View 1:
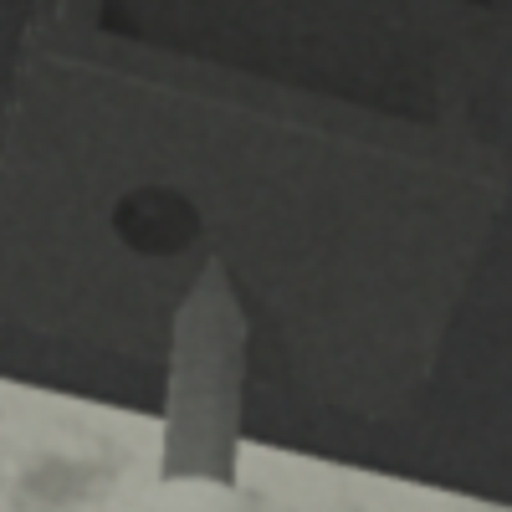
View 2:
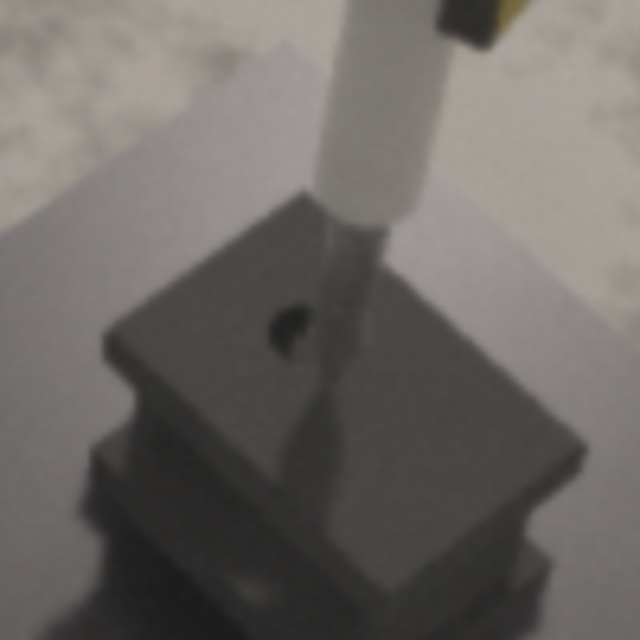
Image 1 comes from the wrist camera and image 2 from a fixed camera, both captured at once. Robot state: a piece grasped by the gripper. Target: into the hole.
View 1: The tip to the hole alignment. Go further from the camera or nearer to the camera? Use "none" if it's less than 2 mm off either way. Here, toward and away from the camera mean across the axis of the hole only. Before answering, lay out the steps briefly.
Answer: View 1: tip at (215, 261), hole at (157, 221)
View 2: tip at (327, 383), hole at (304, 335)
Let g be the gap along the axis, d the offset away from view 1's camera, and s the offset to the right in view 1
s ≈ 5.1 mm
In view 1 it looks 2.6 mm out along the axis: 0.58 g + 0.81 d - 0.02 s = 2.6
In view 2 it looks -4.2 mm out along the axis: 0.57 g - 0.73 d - 0.37 s = -4.2
Solving: g = 0.1 mm, d = 3.3 mm
Answer: Nearer
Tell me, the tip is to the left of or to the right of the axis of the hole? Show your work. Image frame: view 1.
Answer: Tip at (215, 261), hole at (157, 221)
Gap along the axis ≈ 0.1 mm
Pushed straight in, it lands at (215, 260)
Its miss has a component of 62.1 px to the right
Scale that way ≈ 12.11 px/mm
Offset = 62.1 / 12.11 = 5.1 mm
Answer: Right
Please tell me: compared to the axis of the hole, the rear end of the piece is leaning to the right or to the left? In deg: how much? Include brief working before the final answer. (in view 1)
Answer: Tip at (215, 261)
20 mm back along its center line: (203, 414)
If it were straight, that would be at (203, 414)
The difference has a component of 0.0 px to the left
At about 12.86 px/mm, that's 0.0 / 12.86 = 0.0 mm
Its rear end leans asin(0.0 / 20) = 0° that way
Answer: 0°
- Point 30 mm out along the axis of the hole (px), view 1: (130, 457)
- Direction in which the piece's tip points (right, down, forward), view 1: [-0.03, -0.71, 0.70]
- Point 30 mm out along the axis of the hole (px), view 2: (338, 154)
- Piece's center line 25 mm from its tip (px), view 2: (357, 235)
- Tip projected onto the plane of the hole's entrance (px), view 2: (327, 384)
